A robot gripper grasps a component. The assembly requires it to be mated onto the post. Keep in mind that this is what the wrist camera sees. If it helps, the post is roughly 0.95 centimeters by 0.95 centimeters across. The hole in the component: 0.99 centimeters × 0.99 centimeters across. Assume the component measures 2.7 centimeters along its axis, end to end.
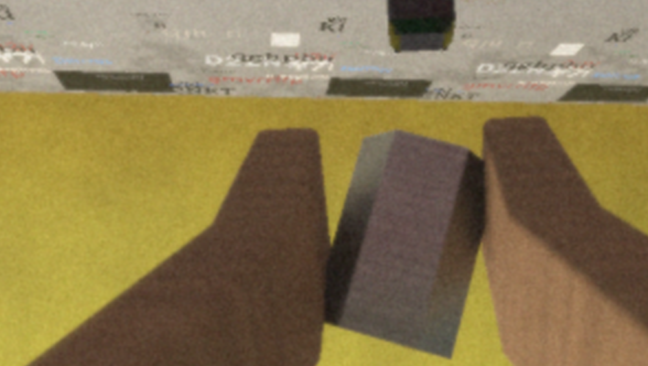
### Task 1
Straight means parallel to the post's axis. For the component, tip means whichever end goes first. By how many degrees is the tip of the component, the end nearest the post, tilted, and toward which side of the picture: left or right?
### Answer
18° to the right
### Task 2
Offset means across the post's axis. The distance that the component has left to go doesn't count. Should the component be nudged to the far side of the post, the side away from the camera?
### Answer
No
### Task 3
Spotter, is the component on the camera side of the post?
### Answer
No
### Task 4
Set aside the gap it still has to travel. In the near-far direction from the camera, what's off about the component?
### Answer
It's too far from the camera.
